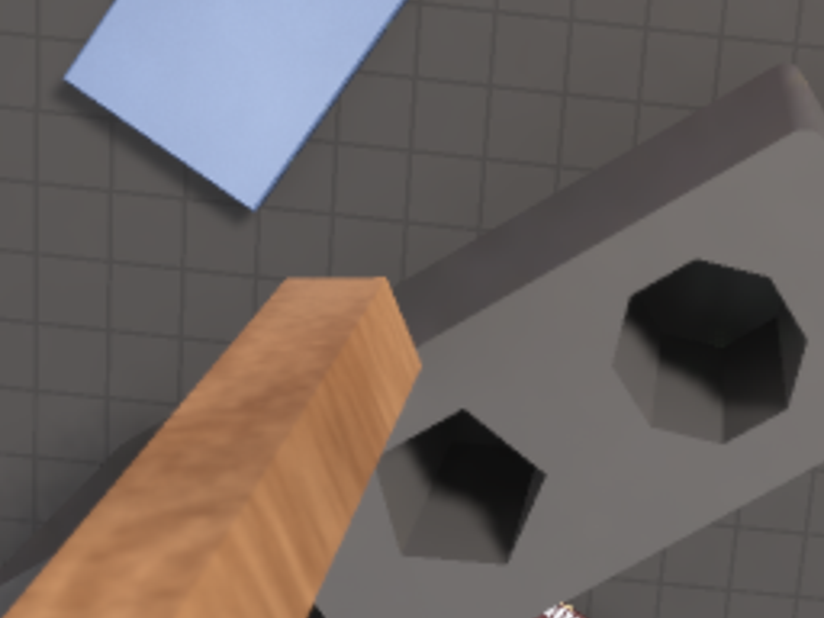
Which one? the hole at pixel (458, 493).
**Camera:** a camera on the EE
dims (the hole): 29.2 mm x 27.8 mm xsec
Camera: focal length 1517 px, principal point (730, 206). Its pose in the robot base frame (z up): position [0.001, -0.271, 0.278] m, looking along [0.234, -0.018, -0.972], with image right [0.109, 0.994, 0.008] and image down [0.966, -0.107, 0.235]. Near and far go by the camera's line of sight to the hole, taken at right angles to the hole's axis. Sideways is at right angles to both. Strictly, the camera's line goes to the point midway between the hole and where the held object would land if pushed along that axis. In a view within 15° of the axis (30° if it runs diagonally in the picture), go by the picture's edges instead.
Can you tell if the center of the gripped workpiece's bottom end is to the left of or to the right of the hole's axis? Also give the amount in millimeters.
left, 28.3 mm

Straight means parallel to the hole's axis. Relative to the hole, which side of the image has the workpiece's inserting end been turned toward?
Left

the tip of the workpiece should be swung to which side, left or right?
right

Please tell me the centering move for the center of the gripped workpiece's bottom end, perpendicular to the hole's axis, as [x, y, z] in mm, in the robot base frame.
[31.8, 12.0, 0.0]

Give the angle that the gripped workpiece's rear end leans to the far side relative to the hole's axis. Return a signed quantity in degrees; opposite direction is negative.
0

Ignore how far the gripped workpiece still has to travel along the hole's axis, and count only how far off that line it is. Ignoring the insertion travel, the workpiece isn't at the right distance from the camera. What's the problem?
It's too close to the camera.

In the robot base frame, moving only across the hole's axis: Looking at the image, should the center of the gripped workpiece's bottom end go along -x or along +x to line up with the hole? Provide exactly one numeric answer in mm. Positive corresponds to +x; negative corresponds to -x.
31.8

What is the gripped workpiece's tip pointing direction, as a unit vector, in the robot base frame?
[-0.02, -0.03, -1.00]

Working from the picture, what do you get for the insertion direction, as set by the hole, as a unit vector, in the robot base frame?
[0.00, 0.00, -1.00]
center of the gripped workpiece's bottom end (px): (340, 342)
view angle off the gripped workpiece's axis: 23°
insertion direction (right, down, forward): [-0.01, -0.23, 0.97]
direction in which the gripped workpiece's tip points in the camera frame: [-0.04, -0.25, 0.97]
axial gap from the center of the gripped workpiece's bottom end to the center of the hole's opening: 10.5 mm
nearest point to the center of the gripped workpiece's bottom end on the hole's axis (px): (447, 520)
